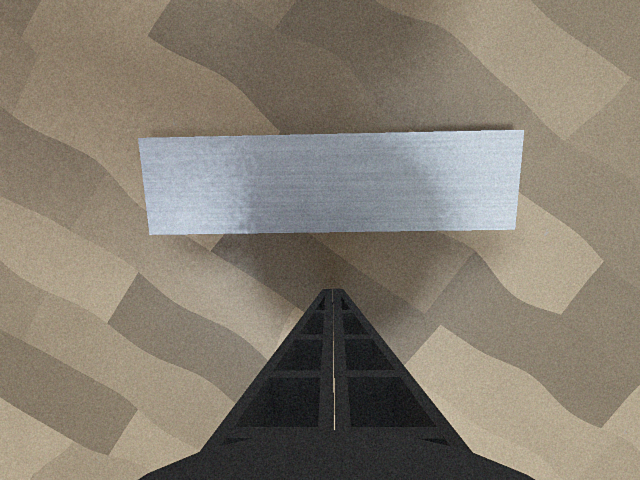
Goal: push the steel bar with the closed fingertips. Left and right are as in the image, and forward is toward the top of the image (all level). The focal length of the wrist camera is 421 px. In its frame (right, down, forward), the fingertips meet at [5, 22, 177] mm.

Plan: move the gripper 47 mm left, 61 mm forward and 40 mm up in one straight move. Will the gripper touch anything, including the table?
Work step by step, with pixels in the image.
Path of the gripper's tip: [332, 293] to [174, 145]
Height above the table: 6 mm to 47 mm
Nothing is in the way.
Answer: No.
